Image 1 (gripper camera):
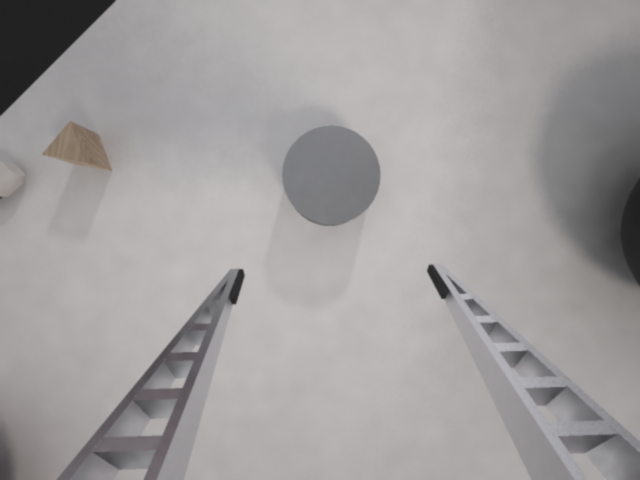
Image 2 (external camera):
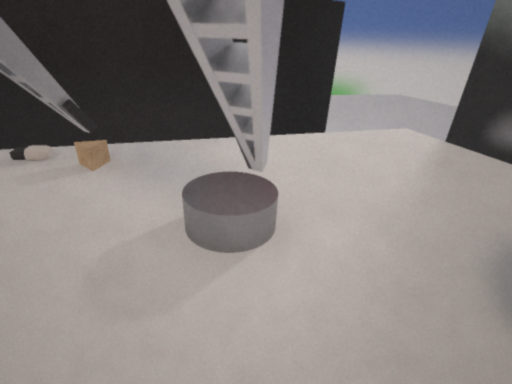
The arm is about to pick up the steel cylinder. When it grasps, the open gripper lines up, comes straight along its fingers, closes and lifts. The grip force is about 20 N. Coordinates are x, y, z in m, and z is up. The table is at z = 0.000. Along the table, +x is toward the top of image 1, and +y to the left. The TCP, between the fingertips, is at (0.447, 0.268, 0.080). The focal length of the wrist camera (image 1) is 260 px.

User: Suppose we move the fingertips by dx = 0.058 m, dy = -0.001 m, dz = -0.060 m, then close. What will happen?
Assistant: It's held firmly, and lifts cleanly.

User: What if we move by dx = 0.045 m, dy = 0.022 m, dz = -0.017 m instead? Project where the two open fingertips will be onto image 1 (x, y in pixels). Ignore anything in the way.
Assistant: (213, 189) and (377, 186)
